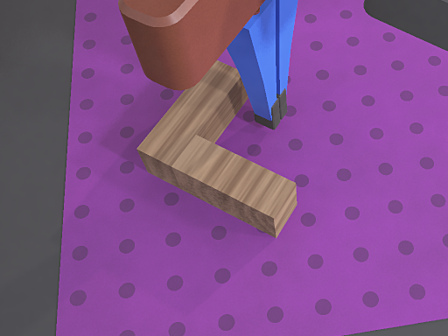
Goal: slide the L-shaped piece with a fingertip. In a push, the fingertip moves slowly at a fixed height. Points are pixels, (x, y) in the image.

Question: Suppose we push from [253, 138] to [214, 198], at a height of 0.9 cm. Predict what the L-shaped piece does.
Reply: It slides, and turns clockwise by about 20° (seen from above).

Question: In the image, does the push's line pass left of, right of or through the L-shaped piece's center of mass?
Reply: Right of it

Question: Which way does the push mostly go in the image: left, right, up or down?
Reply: down
